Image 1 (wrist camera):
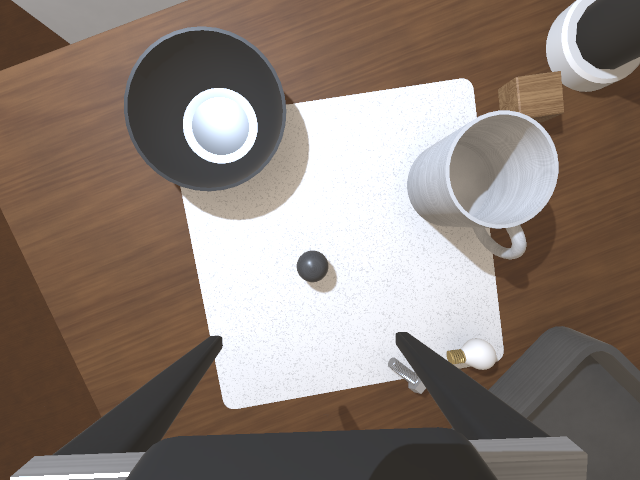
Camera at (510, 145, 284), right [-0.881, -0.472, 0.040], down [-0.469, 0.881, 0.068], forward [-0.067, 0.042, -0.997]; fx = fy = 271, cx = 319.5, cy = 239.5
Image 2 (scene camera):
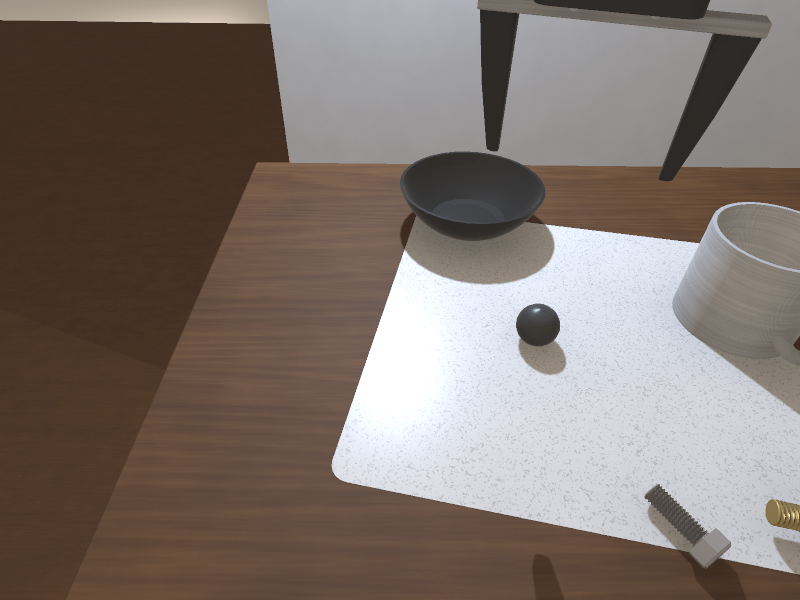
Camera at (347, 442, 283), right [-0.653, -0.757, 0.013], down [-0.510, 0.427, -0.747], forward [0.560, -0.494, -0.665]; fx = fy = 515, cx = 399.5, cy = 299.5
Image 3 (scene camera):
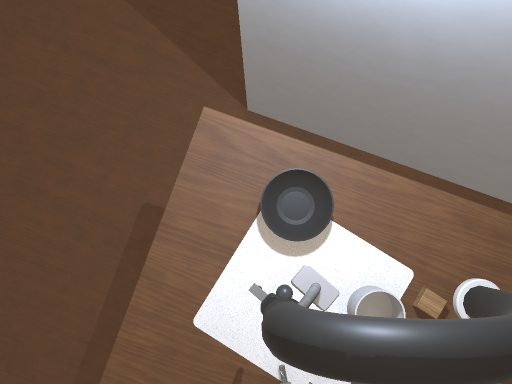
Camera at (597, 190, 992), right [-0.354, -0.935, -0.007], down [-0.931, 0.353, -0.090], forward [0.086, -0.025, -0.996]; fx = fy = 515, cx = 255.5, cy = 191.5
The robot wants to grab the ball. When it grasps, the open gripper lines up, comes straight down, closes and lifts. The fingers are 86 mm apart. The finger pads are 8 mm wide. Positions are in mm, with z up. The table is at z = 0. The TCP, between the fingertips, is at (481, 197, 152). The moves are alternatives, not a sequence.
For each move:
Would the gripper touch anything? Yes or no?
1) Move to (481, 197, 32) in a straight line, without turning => No
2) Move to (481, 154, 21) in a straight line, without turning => No
